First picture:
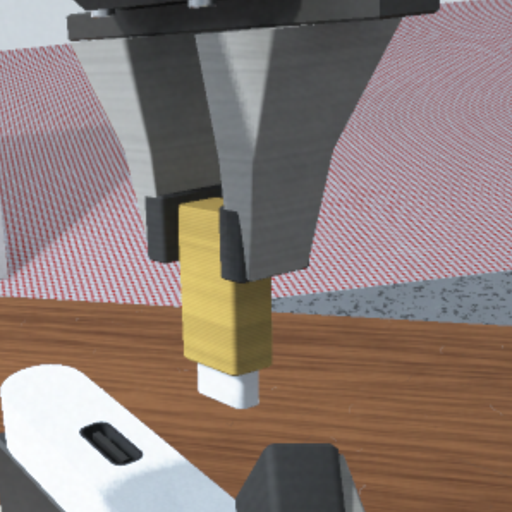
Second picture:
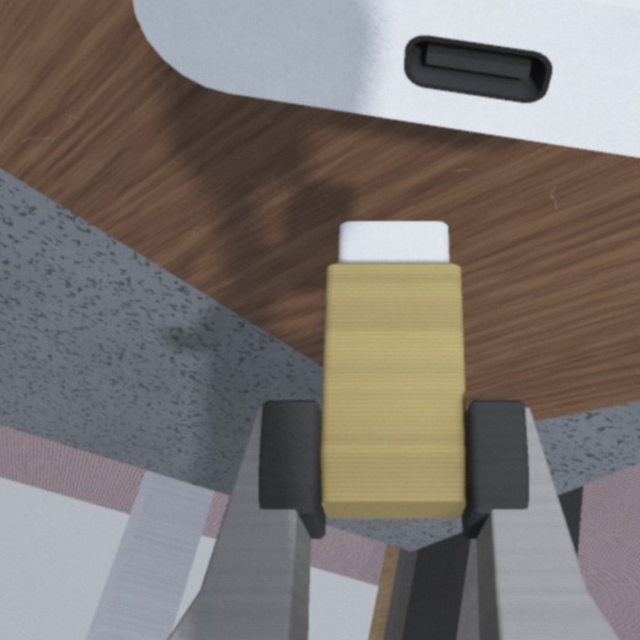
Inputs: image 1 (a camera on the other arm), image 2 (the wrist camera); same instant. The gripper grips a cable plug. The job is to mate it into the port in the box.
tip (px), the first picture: (228, 397)
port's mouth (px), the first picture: (110, 443)
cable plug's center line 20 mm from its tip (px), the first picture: (225, 312)
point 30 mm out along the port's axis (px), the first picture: (104, 326)
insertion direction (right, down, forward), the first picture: [0.08, 0.84, 0.54]
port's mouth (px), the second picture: (476, 70)
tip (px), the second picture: (393, 231)
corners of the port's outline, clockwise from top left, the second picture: (411, 37), (549, 58), (539, 100), (408, 80)
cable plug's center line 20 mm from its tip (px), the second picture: (393, 349)
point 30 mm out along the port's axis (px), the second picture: (439, 259)
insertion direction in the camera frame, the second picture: [0.18, -0.87, 0.45]
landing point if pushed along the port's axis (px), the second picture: (402, 196)
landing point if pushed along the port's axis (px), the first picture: (227, 423)

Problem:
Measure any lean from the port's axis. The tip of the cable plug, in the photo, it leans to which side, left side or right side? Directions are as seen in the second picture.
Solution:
left

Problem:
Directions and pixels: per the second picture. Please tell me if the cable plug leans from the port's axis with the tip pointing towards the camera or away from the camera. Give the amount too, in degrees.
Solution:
4 degrees towards

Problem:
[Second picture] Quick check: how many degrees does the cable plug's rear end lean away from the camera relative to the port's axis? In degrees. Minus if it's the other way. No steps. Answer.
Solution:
4

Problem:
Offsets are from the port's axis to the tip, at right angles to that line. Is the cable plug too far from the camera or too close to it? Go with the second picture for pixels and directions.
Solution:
Too far from the camera, by 26.9 mm.

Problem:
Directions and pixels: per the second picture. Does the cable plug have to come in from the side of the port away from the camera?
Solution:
Yes
